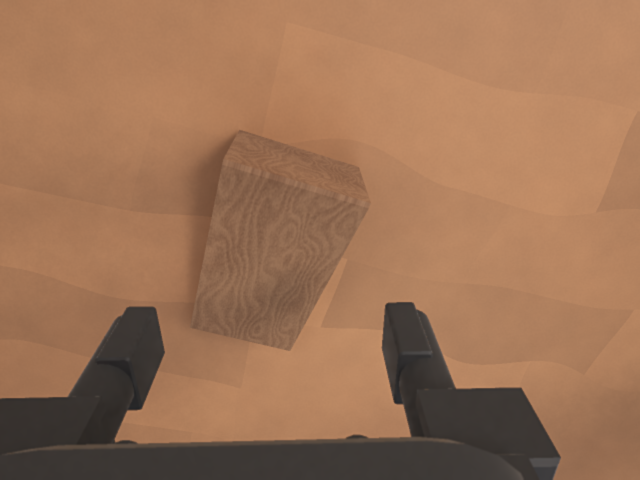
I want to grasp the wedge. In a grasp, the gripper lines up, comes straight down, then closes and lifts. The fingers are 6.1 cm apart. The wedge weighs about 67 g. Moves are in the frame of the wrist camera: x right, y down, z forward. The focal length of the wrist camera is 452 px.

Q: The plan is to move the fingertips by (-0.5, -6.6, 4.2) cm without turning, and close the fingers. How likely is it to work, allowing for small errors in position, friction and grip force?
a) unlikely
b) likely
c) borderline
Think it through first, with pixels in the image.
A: Open fingertips: (187, 128) and (353, 127)
Their height above the table: 1.4 cm
Way in: clear.
The fingers overlap it by 2.5 cm from their tips.
They meet a corner or a slope.
That's too steep for friction to hold.
Answer: a

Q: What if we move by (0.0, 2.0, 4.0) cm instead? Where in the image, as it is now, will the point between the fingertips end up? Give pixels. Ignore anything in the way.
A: (284, 363)

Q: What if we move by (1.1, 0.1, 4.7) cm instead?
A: (314, 306)

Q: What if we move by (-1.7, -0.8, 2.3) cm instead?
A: (228, 288)

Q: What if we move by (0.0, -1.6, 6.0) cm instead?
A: (288, 261)

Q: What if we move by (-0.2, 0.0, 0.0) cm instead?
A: (267, 328)
